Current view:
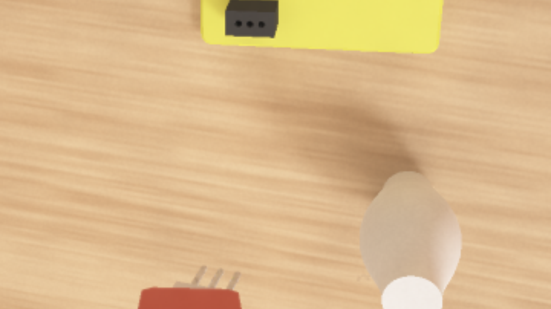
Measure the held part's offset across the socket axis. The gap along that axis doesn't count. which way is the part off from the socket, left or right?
right
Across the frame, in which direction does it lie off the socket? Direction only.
right
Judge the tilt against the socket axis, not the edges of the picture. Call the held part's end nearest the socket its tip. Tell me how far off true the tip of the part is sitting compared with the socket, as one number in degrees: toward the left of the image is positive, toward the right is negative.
-8°
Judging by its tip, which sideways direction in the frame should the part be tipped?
Left
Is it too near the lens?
No
